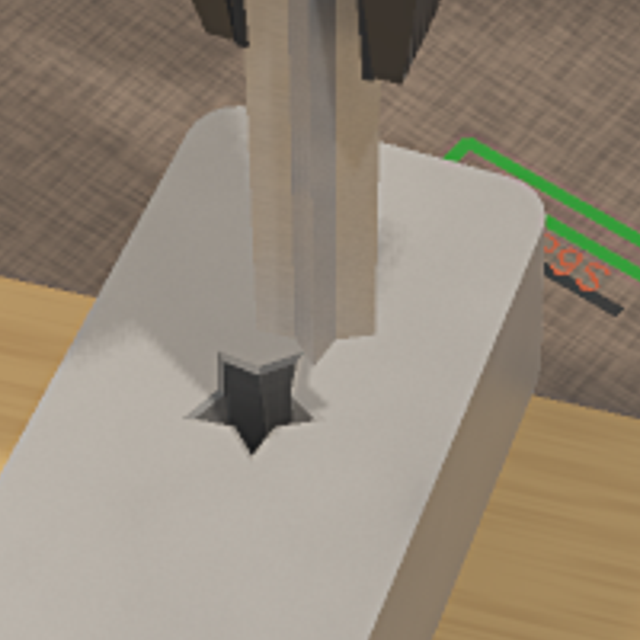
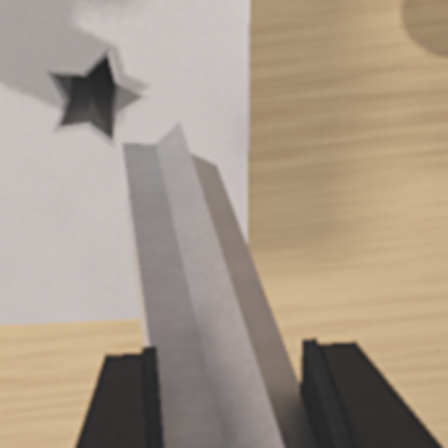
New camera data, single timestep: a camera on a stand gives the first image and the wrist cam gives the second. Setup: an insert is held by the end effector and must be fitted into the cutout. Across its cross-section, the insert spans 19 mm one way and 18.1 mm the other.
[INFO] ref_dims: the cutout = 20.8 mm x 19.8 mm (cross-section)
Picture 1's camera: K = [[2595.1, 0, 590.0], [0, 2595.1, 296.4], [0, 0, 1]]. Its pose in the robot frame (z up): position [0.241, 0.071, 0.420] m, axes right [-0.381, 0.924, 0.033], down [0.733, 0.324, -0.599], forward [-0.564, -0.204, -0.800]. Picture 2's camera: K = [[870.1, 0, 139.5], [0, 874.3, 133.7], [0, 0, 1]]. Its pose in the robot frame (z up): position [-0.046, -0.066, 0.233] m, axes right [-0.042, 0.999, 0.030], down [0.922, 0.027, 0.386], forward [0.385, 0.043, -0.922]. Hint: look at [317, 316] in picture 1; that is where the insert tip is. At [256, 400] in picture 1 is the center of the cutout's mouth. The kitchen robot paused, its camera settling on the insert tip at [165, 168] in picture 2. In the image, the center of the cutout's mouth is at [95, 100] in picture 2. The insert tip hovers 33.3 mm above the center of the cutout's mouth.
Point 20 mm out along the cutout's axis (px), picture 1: [247, 332]
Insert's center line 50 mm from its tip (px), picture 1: [314, 113]
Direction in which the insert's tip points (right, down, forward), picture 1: [-0.08, 0.60, 0.80]
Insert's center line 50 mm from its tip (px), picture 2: [200, 314]
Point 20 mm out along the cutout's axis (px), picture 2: [93, 134]
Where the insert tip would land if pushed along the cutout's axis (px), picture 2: [157, 106]
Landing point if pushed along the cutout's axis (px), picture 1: [327, 431]
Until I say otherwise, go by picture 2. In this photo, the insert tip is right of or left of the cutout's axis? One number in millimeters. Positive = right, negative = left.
14
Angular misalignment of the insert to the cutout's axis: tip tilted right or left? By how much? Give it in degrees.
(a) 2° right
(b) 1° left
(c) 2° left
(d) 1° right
c
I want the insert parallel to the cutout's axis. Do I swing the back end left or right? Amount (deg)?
Left, 2°
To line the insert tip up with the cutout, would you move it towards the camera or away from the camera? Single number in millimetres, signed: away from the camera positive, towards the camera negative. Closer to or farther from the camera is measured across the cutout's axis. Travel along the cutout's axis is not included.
-2
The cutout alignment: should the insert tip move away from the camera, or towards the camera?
Towards
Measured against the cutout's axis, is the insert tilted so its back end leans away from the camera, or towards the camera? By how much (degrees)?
Towards, 1°
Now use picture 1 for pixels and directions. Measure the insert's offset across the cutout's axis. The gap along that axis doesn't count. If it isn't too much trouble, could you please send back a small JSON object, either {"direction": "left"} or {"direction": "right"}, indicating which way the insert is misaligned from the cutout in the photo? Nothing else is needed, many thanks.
{"direction": "right"}
